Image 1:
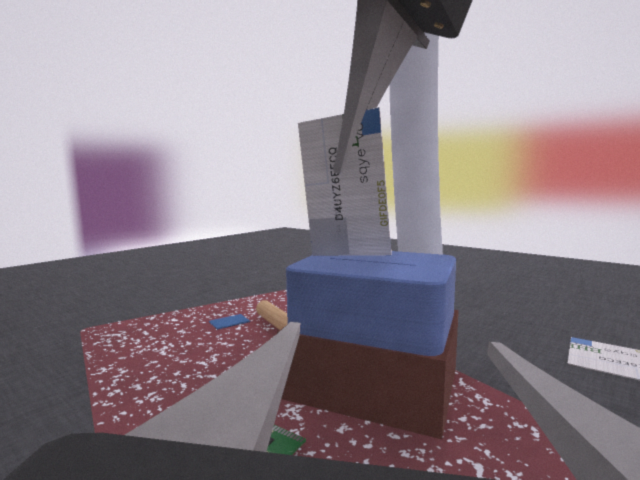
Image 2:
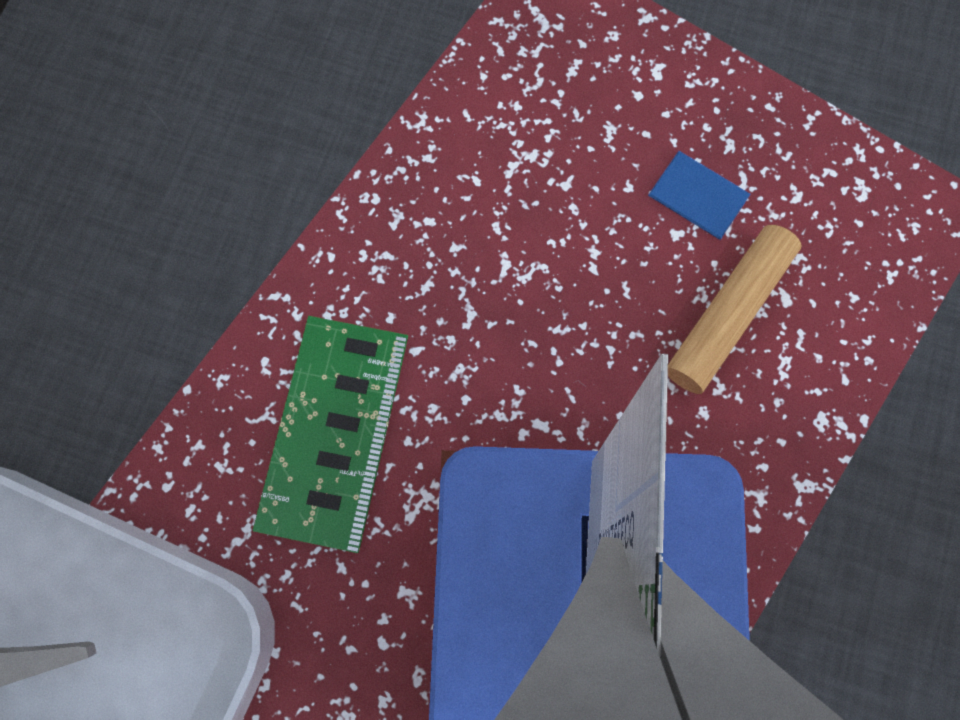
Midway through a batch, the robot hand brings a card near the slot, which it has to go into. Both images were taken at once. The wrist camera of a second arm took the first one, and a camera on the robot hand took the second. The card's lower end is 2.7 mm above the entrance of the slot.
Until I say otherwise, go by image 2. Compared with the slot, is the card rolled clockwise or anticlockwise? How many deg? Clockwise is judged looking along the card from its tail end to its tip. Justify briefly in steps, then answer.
Across its tip, its midline runs from x=581, y=690 to x=593, y=467
Matched to the slot, that would run from x=588, y=691 to x=587, y=466
So it's rolled about 4° clockwise
Answer: Clockwise, 4 degrees

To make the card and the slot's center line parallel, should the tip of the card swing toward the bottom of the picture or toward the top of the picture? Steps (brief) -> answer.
Tip at x=587, y=574
50 mm back along its center line: x=618, y=564
If it were straight, that would be at x=626, y=592
The difference has a component of 27.9 px toward the top of the picture
At about 6.0 px/mm, that's 27.9 / 6.0 = 4.6 mm
Its tail end leans asin(4.6 / 50) = 5° that way, so its tip points toward the bottom of the picture
Answer: Up

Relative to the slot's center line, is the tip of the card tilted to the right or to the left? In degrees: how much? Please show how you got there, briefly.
Tip at x=587, y=574
50 mm back along its center line: x=618, y=564
If it were straight, that would be at x=626, y=592
The difference has a component of 6.9 px to the left
At about 5.77 px/mm, that's 6.9 / 5.77 = 1.2 mm
Its tail end leans asin(1.2 / 50) = 1° that way, so its tip points to the right
Answer: Right, 1 degree

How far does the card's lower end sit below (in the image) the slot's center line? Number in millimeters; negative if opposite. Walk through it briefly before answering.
Tip at x=587, y=574, slot at x=584, y=633
Gap along the axis ≈ 2.7 mm
Pushed straight in, it lands at x=586, y=573
Its miss has a component of 60.0 px toward the top of the picture
Scale that way ≈ 4.37 px/mm
Offset = 60.0 / 4.37 = 13.7 mm
Answer: -13.7
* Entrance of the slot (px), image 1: x=370, y=261
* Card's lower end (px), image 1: x=350, y=255
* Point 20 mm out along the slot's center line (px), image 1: x=371, y=229
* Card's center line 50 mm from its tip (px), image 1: x=342, y=175
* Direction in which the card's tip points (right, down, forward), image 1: [0.11, 0.98, 0.15]
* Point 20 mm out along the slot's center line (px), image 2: x=596, y=646
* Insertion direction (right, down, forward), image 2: [0.01, 0.21, 0.98]
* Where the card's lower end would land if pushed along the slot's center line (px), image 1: x=350, y=259
